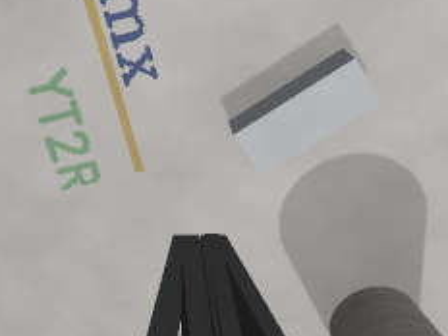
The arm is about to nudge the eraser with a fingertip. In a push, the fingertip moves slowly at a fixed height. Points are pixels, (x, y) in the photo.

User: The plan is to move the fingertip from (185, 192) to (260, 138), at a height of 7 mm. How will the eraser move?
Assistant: It slides along with almost no turn.
